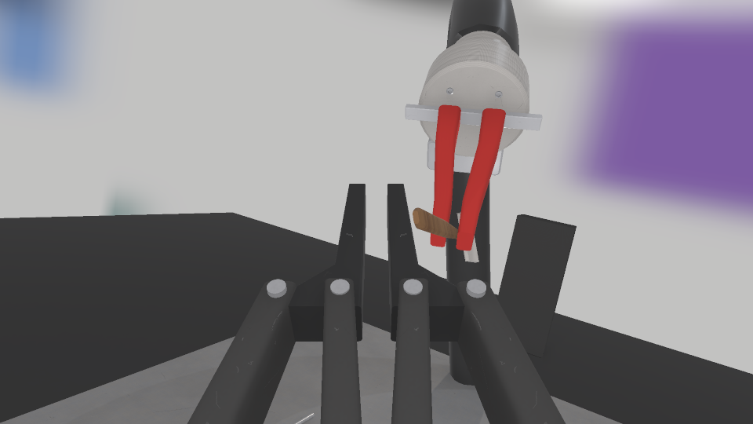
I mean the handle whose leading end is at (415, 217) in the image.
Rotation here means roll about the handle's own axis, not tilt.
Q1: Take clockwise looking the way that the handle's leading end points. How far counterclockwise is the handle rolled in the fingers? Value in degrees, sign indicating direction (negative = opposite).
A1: -17
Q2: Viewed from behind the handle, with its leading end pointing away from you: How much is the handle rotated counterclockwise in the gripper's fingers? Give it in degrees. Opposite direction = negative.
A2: -17
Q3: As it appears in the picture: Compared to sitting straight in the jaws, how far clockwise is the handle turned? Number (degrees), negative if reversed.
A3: -17
